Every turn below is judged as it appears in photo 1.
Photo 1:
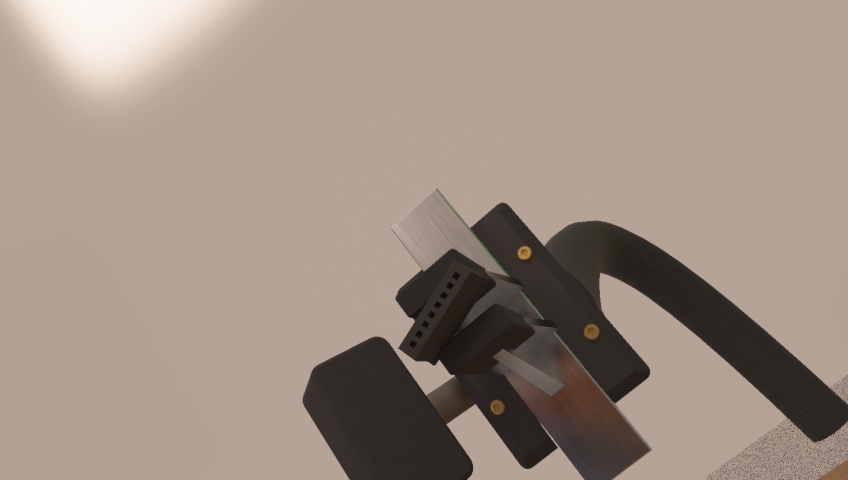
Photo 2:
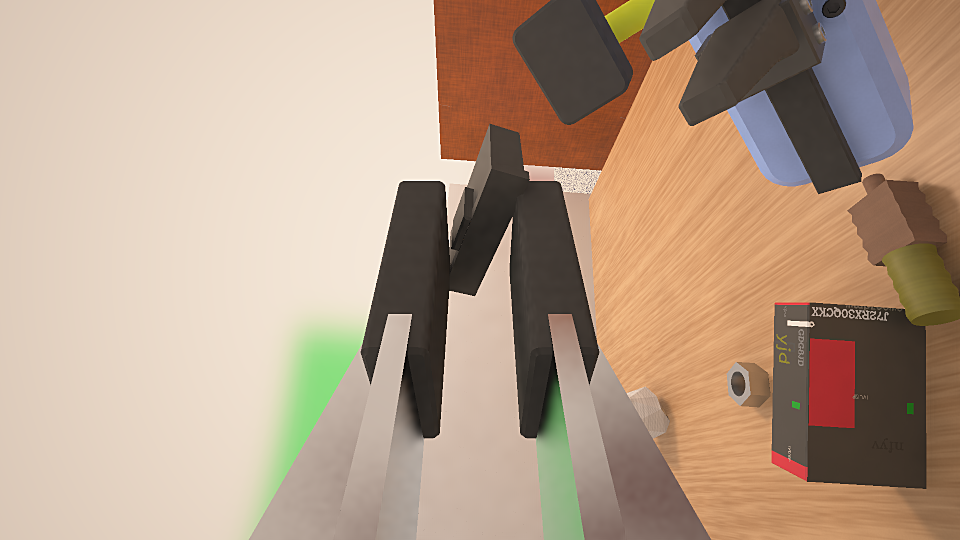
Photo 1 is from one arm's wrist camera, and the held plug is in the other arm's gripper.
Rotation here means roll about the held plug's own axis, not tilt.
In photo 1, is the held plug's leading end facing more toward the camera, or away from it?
toward
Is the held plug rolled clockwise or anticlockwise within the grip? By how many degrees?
18° anticlockwise
